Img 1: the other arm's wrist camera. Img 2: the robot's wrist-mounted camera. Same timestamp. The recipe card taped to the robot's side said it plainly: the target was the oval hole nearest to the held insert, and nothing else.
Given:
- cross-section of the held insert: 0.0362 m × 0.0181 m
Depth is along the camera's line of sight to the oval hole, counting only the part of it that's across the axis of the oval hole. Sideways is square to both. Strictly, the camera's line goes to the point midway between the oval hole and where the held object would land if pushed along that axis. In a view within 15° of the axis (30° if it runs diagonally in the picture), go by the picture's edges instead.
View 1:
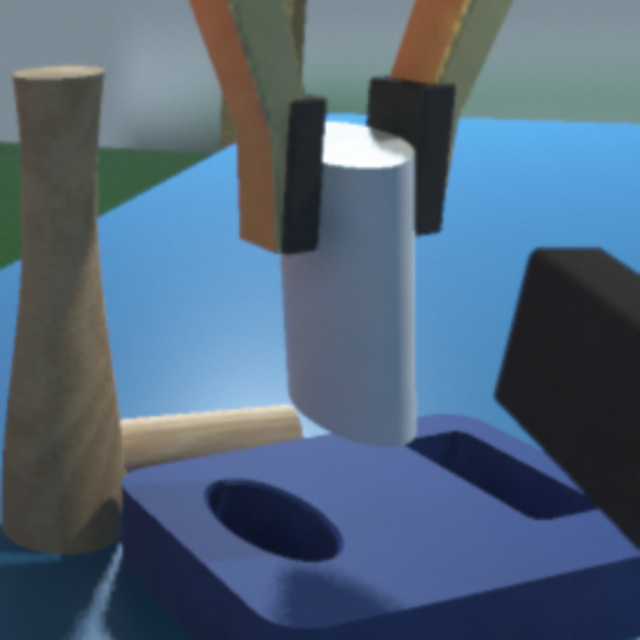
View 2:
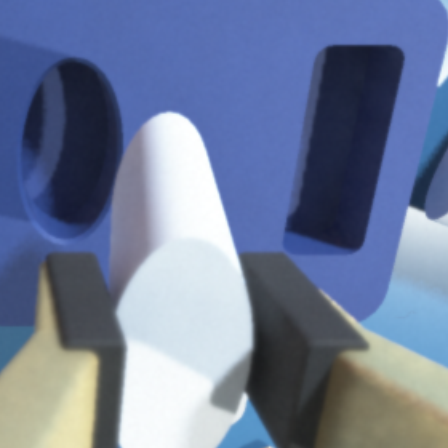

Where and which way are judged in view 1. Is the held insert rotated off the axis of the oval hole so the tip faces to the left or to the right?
right
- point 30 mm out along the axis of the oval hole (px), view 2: [85, 196]
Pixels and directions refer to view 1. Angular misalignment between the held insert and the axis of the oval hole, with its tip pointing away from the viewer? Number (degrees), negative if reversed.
7
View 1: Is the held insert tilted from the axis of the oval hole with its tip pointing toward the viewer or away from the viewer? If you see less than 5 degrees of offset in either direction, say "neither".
away
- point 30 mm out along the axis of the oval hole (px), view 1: [277, 390]
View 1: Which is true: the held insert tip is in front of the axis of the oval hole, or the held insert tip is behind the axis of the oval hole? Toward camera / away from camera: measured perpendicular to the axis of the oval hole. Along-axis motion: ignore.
behind
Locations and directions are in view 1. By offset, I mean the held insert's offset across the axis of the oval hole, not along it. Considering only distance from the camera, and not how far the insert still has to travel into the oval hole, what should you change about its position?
Move it closer to the camera
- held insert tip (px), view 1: [348, 408]
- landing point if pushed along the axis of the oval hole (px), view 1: [340, 512]
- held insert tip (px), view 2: [159, 207]
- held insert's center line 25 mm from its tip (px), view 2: [165, 260]
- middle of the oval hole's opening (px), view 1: [270, 517]
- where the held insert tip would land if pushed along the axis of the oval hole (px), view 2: [137, 172]
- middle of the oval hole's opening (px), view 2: [69, 156]
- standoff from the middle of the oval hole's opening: 24.7 mm
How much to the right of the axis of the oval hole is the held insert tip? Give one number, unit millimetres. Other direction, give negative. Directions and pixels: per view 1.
14.5
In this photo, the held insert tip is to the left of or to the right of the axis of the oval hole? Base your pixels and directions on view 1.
right
